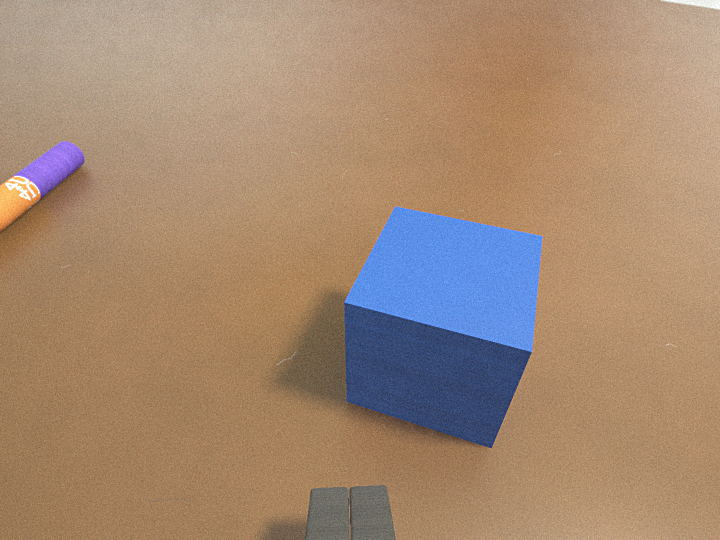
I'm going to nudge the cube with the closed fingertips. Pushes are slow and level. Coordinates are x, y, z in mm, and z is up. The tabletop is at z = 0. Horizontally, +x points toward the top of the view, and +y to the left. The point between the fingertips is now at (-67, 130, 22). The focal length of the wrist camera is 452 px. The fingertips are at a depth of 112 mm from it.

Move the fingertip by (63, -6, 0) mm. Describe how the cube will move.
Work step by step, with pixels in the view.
The push goes from (349, 498) to (370, 311).
In the view, it goes mostly up.
The center of mass is at (441, 321). Projected to the push's height, it's at (440, 326).
The push's line passes left of the center of mass.
Pushing up, left of the center of mass, turns it clockwise.
Answer: It slides, and turns clockwise by about 35° (seen from above).

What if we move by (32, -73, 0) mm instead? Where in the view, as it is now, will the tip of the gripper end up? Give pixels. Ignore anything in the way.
(594, 388)
